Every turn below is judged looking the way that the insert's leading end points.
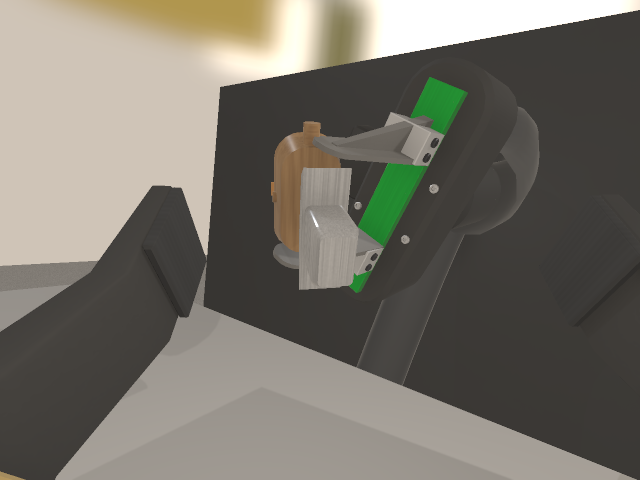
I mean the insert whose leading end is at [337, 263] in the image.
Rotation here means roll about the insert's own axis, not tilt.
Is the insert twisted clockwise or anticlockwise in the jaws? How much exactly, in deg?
Clockwise, 16.2°
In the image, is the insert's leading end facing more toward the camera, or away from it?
Toward
